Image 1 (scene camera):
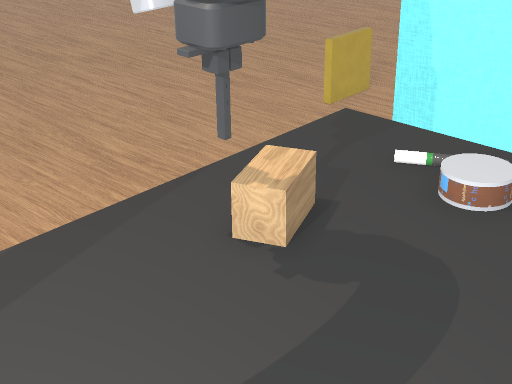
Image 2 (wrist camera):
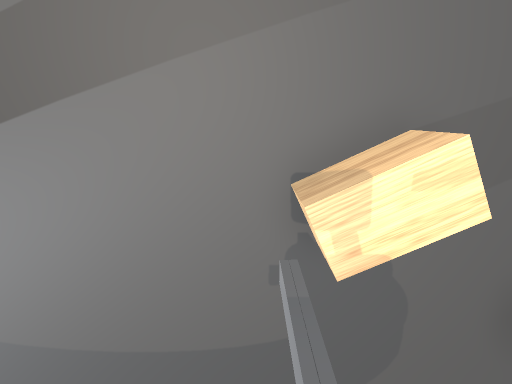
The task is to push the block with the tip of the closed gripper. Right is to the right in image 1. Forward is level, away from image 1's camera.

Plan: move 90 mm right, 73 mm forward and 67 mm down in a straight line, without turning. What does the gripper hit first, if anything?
The block
